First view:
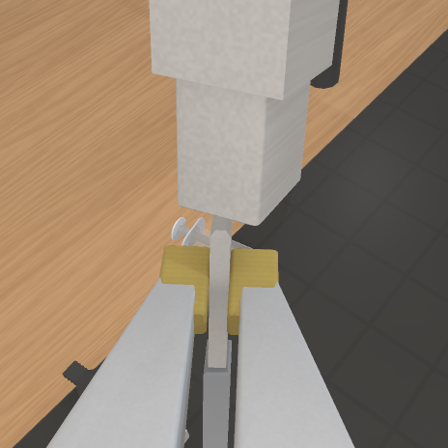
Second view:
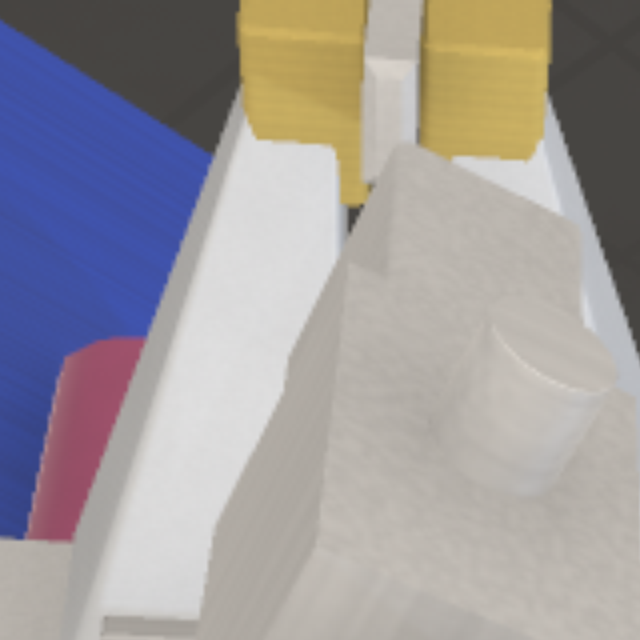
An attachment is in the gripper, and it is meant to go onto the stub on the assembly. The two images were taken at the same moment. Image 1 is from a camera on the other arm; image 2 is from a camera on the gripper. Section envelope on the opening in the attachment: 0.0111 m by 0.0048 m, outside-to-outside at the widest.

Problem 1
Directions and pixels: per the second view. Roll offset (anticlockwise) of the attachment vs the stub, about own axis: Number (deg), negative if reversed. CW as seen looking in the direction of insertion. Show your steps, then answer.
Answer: Across its leading end, its midline runs from (339, 253) to (522, 339)
Matched to the stub, that would run from (331, 289) to (532, 304)
So it's rolled about 24° clockwise
So: -24
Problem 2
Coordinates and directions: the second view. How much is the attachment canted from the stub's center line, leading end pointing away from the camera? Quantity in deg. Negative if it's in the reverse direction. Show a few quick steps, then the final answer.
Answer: If it were straight, the attachment would be seen about 30° from end-on
It's seen about 30° from end-on
Its tail end leans 30 - 30 = 0°
So: 0
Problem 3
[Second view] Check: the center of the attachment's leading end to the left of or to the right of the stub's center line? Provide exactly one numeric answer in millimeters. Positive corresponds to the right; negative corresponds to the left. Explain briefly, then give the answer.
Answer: Leading end at (432, 296), stub at (388, 129)
Gap along the axis ≈ 10.9 mm
Pushed straight on, it lands at (437, 227)
Its miss has a component of 56.7 px to the right
Scale that way ≈ 12.68 px/mm
Offset = 56.7 / 12.68 = 4.5 mm
So: 4.5
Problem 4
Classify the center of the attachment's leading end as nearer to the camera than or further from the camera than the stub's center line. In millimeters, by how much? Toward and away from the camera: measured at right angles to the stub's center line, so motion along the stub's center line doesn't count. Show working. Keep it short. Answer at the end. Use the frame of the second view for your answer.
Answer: The second view: leading end at (432, 296), stub at (388, 129)
The first view: leading end at (242, 191), stub at (221, 219)
Let g be the gap along the axis, d the offset away from the second view's camera, and s the offset to the right in the second view
s ≈ 4.5 mm
In the second view it looks 11.7 mm out along the axis: 0.45 g + 0.89 d - 0.02 s = 11.7
In the first view it looks 5.4 mm out along the axis: 0.87 g - 0.49 d - 0.05 s = 5.4
Solving: g = 10.8 mm, d = 7.8 mm
So: further, 7.8 mm
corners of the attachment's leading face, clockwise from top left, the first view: (175, 205), (230, 161), (301, 179), (257, 228)
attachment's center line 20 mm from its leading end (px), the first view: (247, 85)
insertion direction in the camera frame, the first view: [-0.09, 0.85, 0.51]
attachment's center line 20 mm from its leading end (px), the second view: (422, 440)
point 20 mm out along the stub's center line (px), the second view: (375, 258)
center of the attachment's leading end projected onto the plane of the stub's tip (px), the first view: (240, 241)
